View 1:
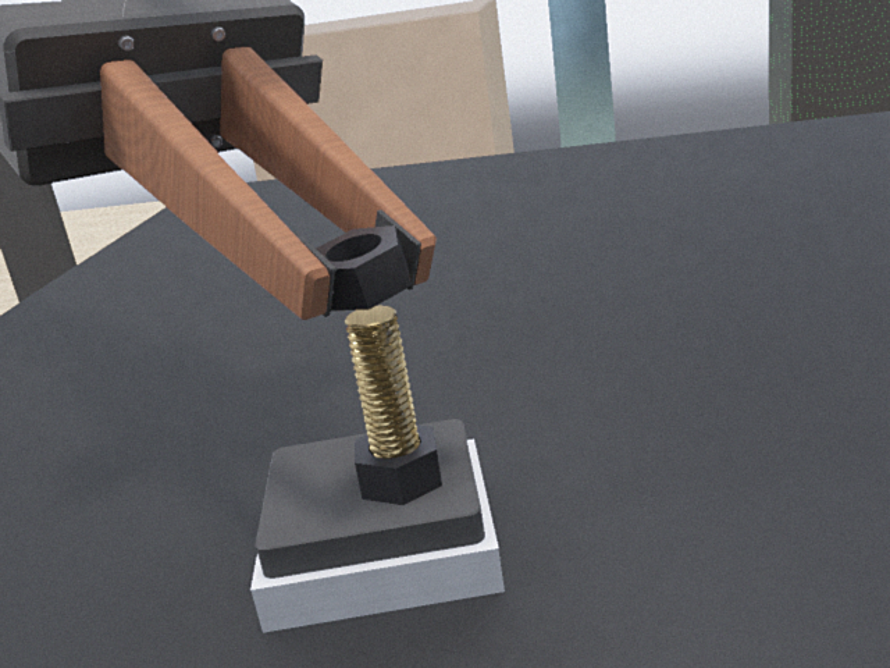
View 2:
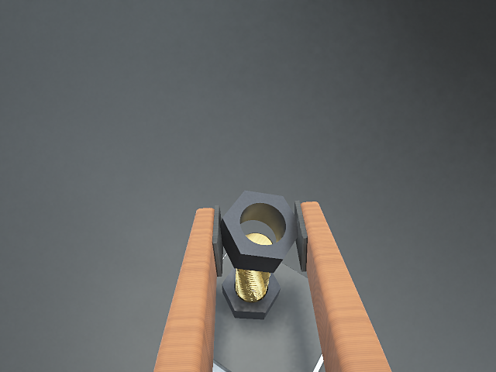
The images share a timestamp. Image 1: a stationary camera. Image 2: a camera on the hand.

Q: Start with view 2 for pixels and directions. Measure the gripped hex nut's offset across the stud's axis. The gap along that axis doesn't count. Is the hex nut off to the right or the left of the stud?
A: It's off to the left.

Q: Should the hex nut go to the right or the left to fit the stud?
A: It should go to the right.

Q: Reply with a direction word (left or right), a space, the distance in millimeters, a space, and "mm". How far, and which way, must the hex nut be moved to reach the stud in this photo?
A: right 0.6 mm

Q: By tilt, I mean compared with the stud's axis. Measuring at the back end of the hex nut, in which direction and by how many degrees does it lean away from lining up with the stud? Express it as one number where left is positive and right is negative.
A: -9°

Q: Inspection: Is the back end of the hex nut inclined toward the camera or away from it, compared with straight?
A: The back end is inclined 2° away from the camera.
